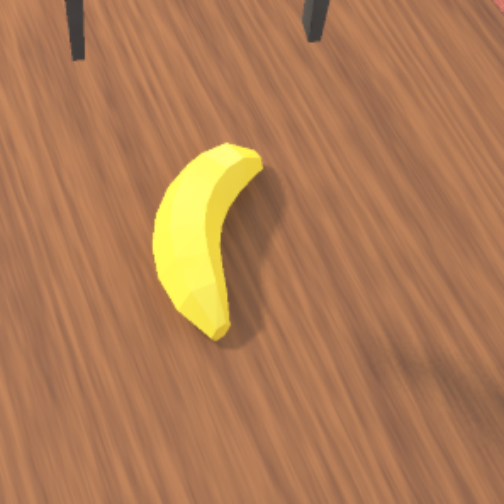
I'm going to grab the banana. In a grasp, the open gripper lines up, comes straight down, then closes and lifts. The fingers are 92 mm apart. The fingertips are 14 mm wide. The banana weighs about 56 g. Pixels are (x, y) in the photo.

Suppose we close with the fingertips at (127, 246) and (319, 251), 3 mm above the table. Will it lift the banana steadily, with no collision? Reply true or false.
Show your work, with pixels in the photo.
Way in: clear.
The fingers overlap it by 24 mm from their tips.
Width at the pads: 32 mm
Once gripped, the pads press on it about 5° from head-on.
Weight: about 56 g
Center of mass: (200, 224), 8 mm horizontally from the middle of where it's gripped
The pads can hold that.
Answer: true
